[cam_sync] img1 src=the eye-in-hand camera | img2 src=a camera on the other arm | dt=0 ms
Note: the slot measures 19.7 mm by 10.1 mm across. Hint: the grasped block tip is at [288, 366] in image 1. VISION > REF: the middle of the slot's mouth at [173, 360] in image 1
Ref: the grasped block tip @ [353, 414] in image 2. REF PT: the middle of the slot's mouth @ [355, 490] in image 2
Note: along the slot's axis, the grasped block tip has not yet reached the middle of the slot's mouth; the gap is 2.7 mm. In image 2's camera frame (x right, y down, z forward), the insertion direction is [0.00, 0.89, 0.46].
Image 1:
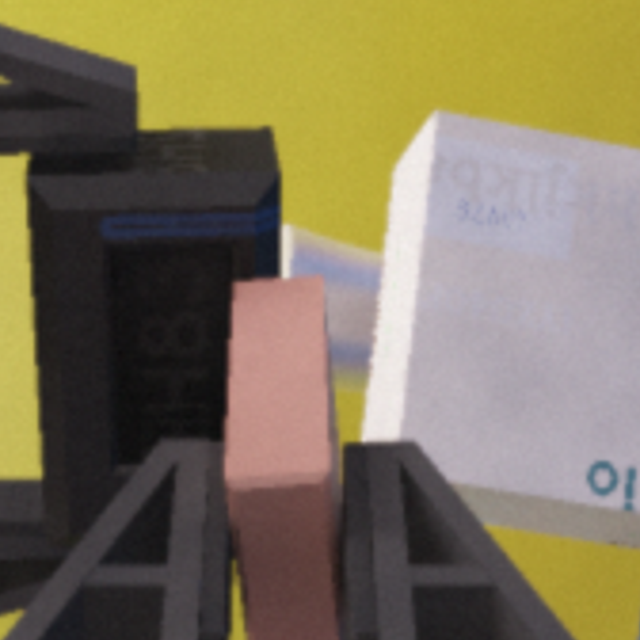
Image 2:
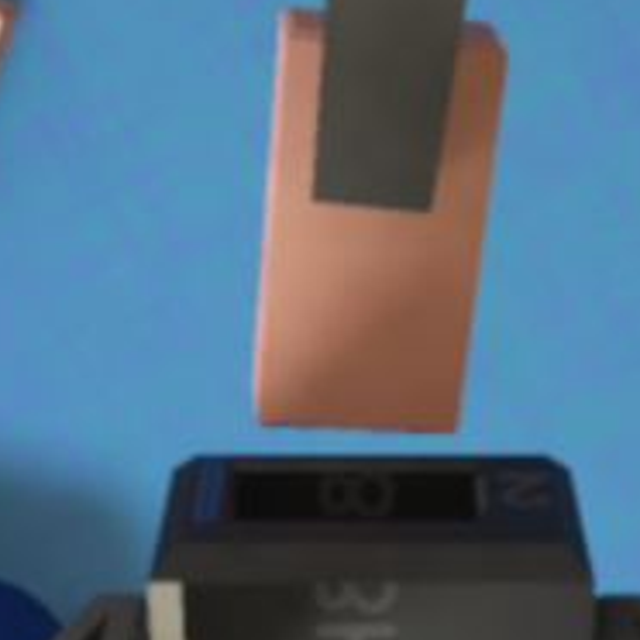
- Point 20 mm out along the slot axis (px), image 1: [176, 456]
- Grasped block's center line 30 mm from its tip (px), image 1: [288, 557]
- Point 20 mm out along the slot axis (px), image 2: [354, 253]
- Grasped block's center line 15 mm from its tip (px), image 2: [370, 248]
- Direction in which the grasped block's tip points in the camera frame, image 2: [-0.10, 0.86, 0.51]
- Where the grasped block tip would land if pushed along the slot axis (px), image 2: [353, 442]
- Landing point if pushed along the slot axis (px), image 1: [286, 355]

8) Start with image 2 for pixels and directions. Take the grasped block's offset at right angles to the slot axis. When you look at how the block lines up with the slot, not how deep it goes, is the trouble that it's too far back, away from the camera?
Yes

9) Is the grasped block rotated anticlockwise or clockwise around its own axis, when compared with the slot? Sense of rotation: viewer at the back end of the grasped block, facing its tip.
Anticlockwise

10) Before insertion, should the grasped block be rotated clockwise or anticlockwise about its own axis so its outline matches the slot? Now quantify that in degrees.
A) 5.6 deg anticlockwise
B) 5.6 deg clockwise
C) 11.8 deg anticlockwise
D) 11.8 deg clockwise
B

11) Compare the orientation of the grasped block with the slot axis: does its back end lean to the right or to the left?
Right

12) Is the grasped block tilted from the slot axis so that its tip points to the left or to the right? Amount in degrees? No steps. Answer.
Left, 5.7 deg

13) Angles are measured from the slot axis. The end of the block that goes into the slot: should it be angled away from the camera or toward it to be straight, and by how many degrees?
Toward the camera, 3.4°

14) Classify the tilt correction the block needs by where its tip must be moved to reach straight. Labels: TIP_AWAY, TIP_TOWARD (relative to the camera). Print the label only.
TIP_TOWARD

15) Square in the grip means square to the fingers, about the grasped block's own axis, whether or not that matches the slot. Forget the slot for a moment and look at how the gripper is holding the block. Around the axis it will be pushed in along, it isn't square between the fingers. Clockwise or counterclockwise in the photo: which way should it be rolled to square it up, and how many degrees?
clockwise, 5.6 degrees

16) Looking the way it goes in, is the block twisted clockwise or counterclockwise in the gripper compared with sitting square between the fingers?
It's twisted counterclockwise in the gripper.
